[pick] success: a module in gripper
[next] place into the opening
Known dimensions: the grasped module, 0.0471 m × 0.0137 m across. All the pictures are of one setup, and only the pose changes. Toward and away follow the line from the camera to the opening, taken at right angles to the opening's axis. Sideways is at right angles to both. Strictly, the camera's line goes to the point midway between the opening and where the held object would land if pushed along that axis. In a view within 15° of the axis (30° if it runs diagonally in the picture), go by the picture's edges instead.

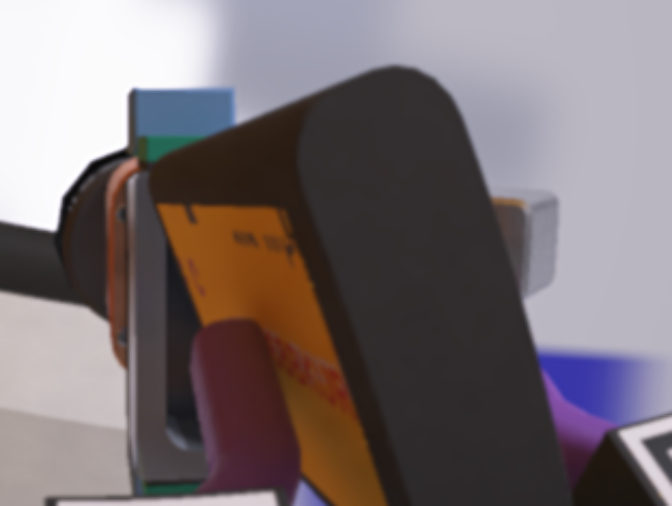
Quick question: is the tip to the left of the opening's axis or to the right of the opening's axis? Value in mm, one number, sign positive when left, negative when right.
-1.0
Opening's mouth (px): (205, 330)
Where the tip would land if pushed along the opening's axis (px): (211, 273)

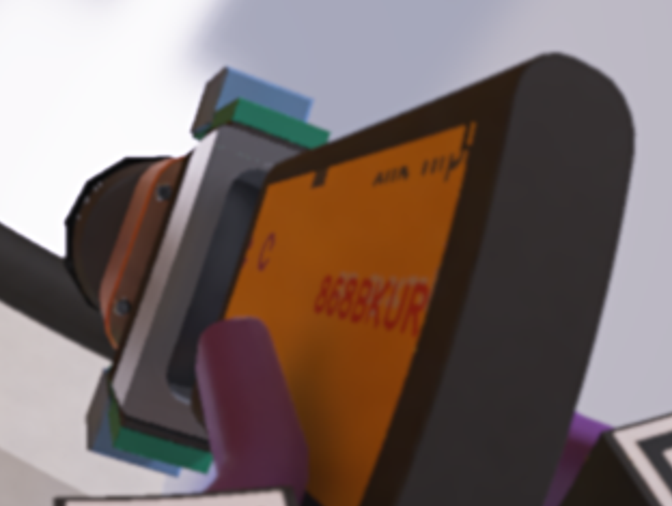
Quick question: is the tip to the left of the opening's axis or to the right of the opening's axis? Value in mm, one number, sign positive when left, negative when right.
0.0
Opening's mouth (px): (234, 288)
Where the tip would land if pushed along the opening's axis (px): (234, 290)

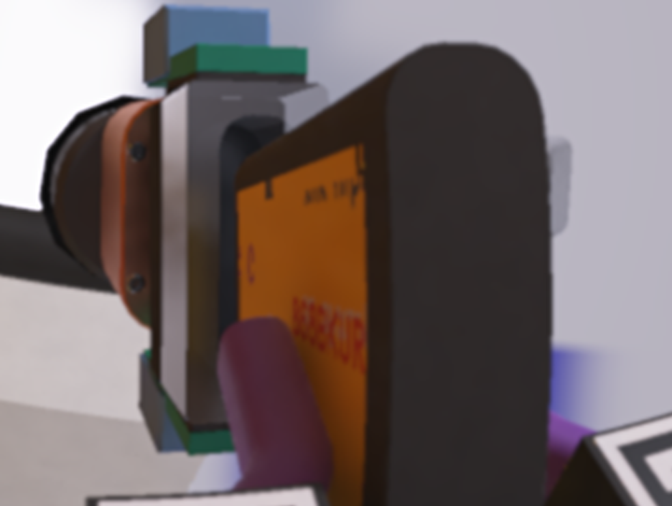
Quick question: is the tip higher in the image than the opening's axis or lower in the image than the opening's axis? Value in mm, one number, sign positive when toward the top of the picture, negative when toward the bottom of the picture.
-5.5
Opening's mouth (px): (260, 254)
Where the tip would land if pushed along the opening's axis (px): (262, 289)

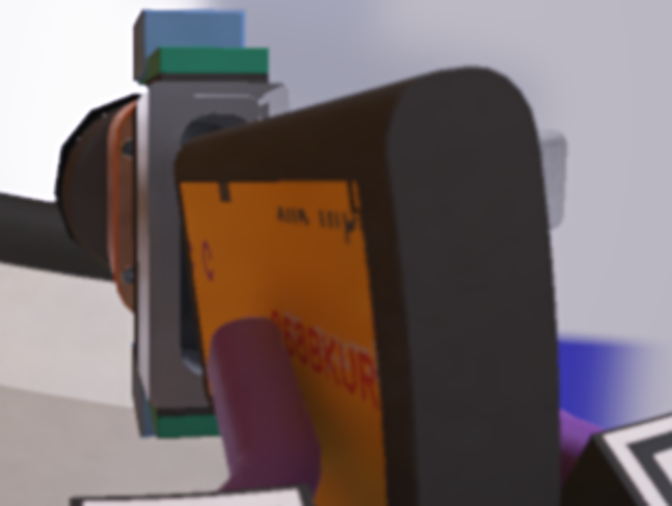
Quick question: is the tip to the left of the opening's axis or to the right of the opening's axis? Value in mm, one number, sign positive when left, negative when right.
1.1
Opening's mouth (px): (220, 247)
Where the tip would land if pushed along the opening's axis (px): (214, 268)

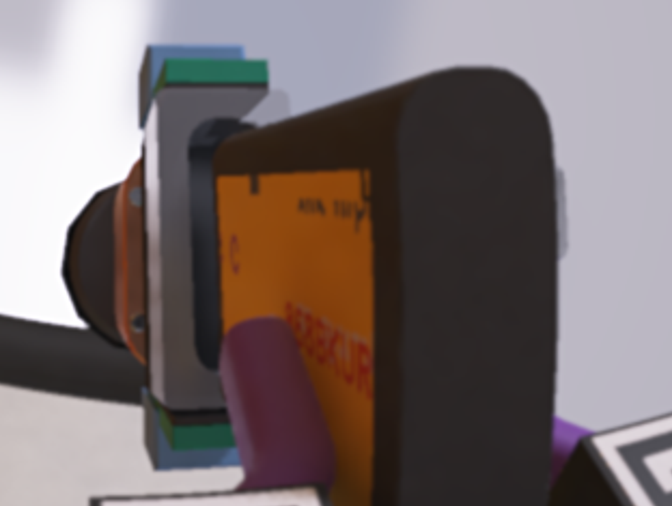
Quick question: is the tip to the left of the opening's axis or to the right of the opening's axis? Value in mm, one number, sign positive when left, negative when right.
-1.4
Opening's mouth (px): (230, 243)
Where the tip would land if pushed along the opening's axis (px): (239, 283)

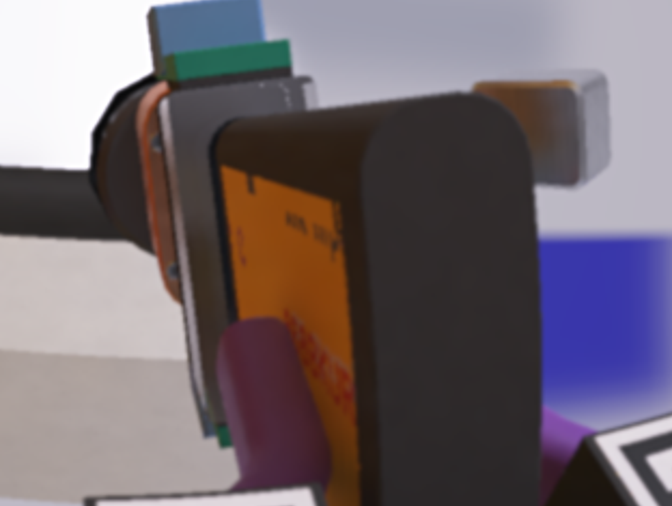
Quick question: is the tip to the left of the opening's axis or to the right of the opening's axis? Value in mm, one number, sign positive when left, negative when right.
0.1
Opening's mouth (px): (262, 254)
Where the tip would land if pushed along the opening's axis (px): (262, 252)

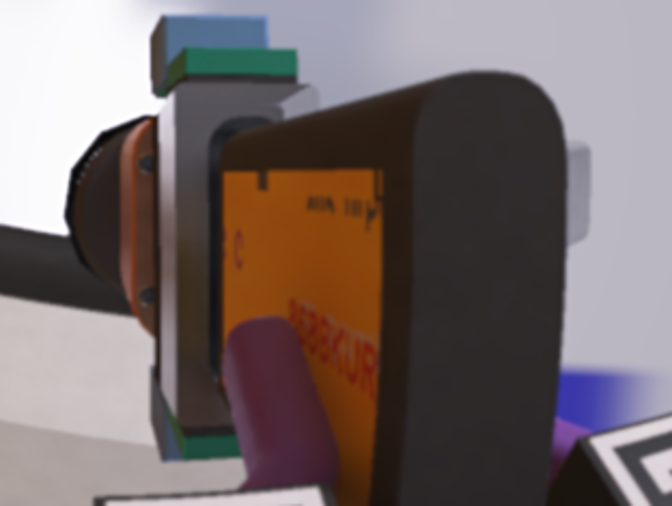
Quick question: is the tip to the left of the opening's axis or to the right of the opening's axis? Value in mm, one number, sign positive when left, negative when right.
0.1
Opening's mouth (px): (251, 255)
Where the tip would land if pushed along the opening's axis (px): (250, 271)

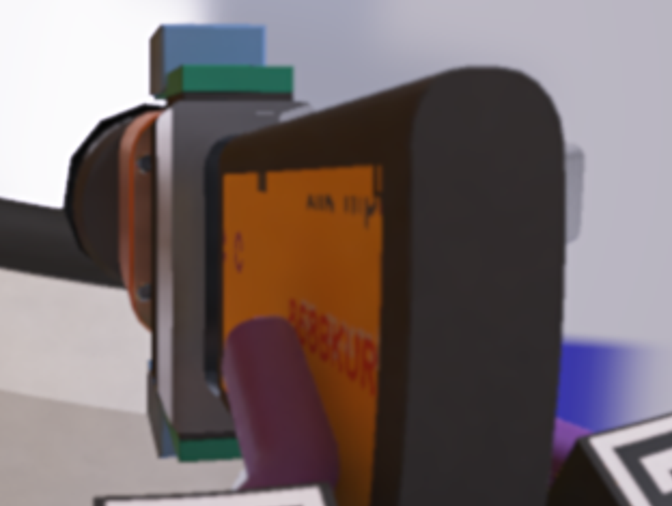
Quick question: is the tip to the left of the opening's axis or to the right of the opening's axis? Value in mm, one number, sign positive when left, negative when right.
0.0
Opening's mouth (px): (245, 269)
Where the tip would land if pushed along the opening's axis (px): (245, 269)
